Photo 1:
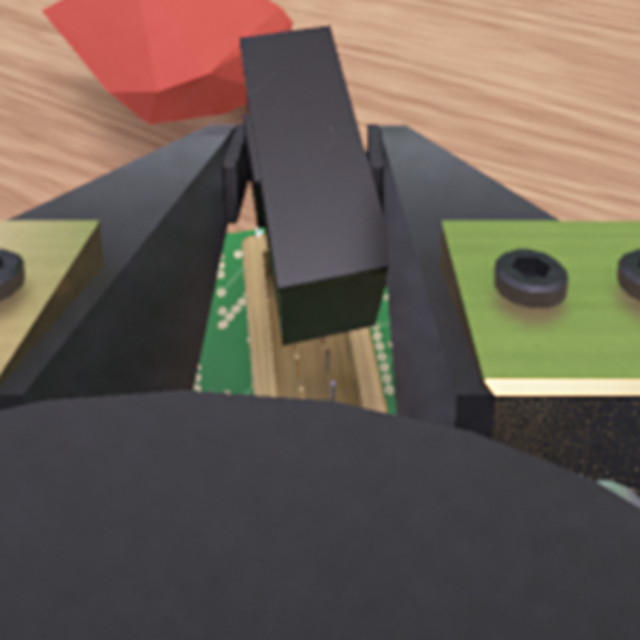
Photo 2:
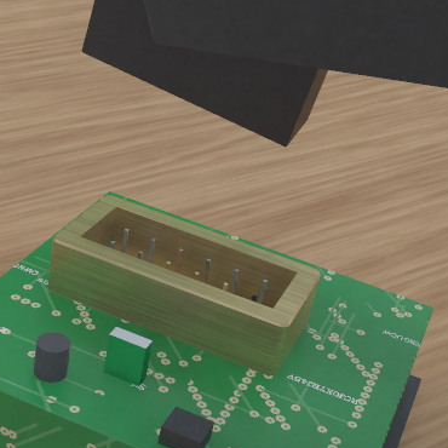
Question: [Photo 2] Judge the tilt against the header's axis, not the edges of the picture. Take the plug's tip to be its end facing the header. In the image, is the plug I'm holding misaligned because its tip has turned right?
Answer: No
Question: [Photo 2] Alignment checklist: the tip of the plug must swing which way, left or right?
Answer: right
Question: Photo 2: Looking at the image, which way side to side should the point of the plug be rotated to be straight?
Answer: Right
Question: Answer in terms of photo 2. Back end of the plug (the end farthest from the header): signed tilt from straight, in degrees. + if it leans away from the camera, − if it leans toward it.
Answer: -2°
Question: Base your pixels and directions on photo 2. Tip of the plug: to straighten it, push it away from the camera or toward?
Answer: Toward
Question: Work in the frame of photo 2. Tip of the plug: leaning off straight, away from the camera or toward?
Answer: Away
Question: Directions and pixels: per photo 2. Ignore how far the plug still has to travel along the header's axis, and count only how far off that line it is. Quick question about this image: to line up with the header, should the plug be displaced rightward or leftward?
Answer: It should be displaced rightward.
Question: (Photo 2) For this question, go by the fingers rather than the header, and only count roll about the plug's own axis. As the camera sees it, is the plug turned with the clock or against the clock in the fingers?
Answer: against
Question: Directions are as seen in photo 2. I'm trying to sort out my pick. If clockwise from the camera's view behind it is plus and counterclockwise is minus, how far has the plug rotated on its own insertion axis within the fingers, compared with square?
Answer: -12°
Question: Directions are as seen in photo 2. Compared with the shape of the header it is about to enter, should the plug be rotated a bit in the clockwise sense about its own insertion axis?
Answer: Yes
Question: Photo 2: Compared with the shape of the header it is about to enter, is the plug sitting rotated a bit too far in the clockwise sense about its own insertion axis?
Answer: No
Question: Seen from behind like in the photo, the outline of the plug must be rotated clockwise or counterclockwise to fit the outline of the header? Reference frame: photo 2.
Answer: clockwise
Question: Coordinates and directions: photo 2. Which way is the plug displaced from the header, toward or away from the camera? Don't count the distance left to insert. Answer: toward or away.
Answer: away
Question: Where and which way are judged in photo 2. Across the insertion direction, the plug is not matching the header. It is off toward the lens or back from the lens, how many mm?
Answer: Back from the lens, 1.8 mm.
